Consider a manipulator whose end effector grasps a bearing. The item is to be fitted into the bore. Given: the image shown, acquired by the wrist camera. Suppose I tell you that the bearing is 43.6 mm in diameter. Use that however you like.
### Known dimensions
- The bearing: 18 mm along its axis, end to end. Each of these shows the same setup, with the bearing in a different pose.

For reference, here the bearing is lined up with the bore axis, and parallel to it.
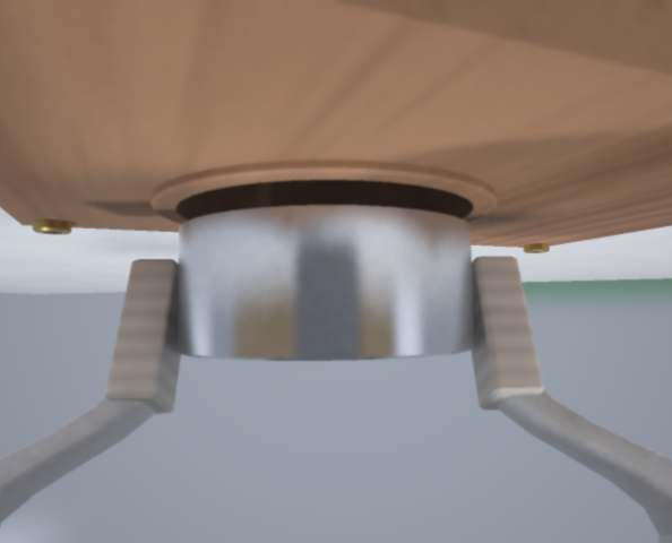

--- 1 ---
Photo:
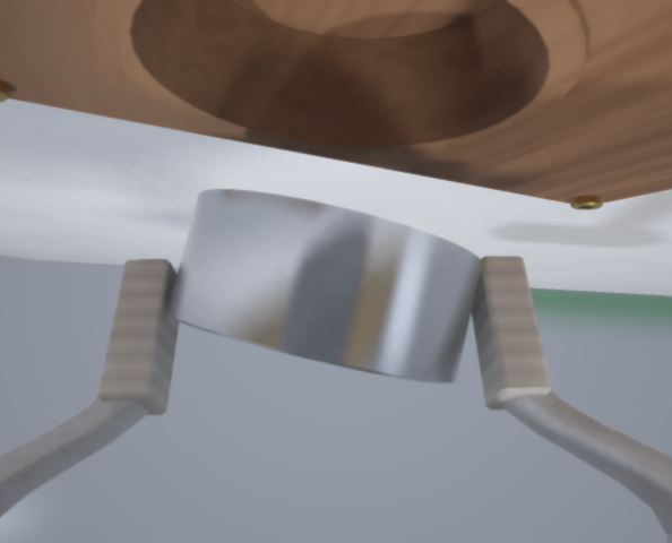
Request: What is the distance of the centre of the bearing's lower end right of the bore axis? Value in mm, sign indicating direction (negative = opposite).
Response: 1
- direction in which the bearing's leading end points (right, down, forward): [0.23, -0.97, 0.08]

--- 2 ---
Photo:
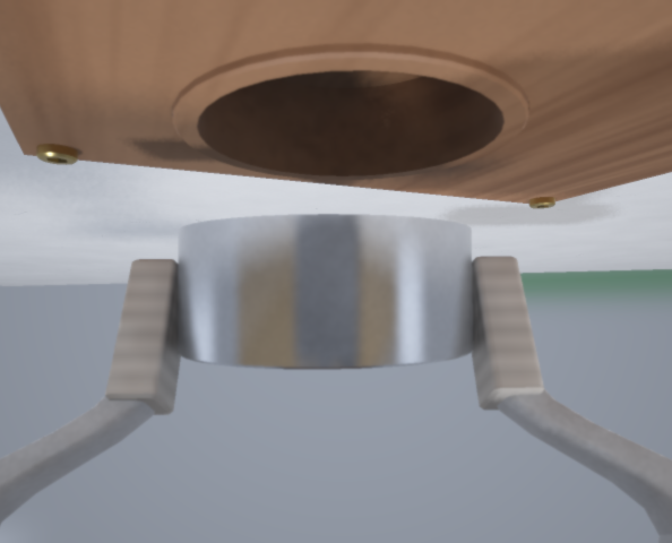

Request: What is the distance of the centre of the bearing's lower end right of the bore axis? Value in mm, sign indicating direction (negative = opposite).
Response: -4
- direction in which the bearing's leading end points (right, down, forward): [-0.01, -1.00, 0.03]

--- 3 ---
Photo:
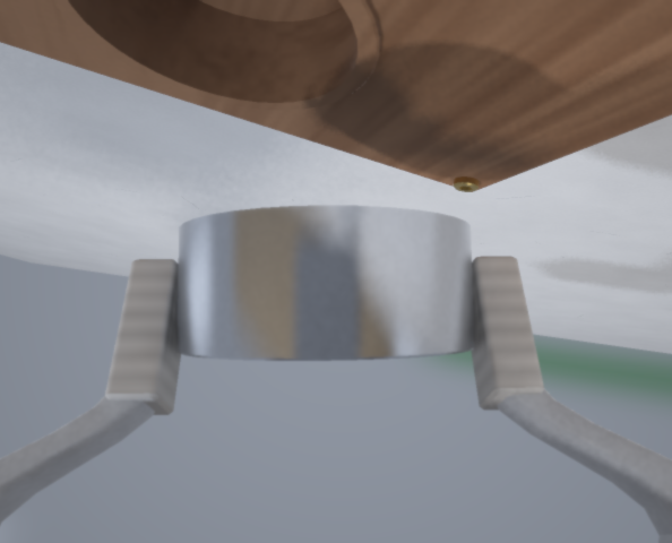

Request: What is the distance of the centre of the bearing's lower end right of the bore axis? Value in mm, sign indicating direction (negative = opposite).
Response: 23
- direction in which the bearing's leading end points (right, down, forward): [-0.01, -1.00, 0.08]

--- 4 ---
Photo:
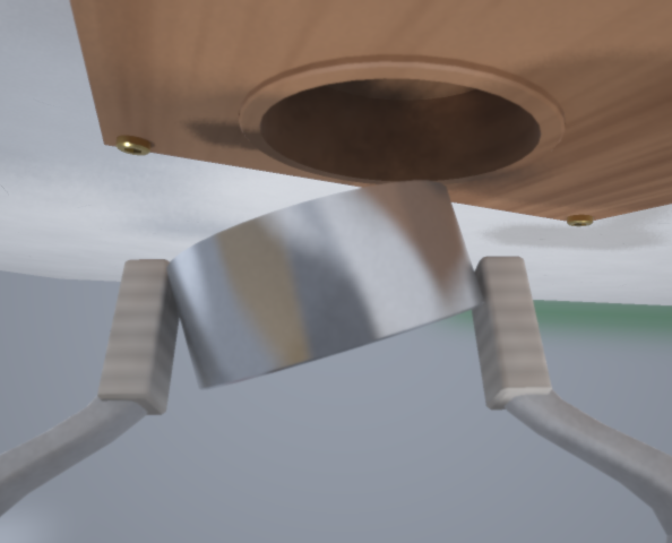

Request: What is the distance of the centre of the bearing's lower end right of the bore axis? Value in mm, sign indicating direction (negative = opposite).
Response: -13
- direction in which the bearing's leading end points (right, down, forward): [-0.29, -0.95, 0.10]

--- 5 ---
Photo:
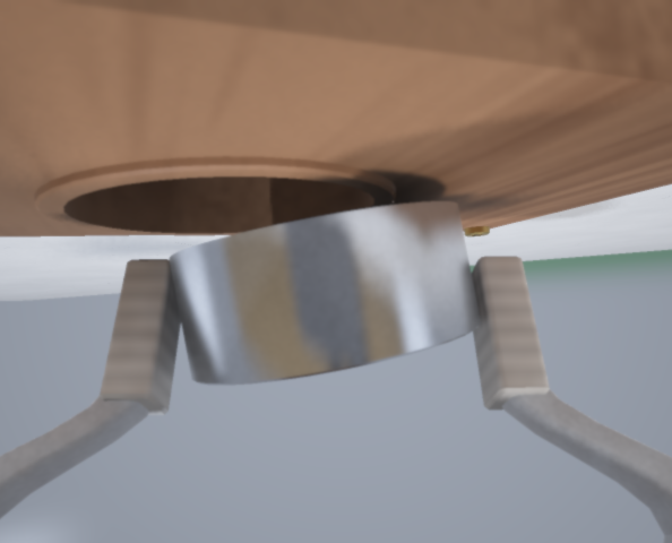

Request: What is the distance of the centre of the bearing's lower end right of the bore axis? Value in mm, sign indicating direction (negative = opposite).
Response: 13
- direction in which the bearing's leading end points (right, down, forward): [-0.19, -0.98, 0.01]

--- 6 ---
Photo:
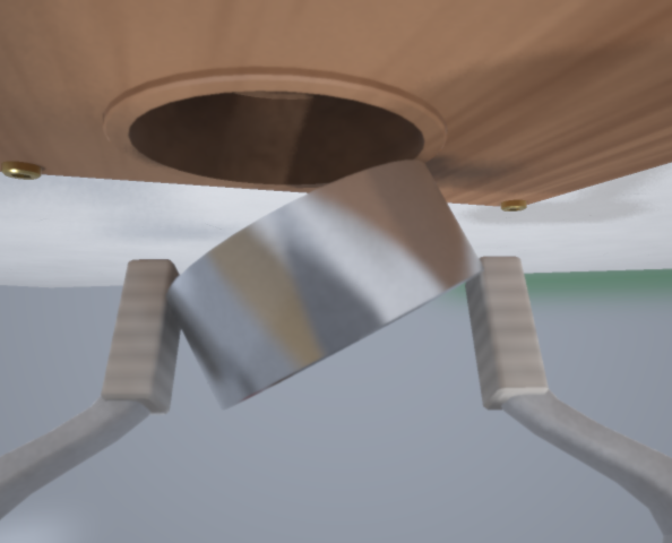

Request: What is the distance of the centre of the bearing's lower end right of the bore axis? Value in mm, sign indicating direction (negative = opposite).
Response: 3
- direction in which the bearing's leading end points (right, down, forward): [-0.47, -0.88, 0.11]
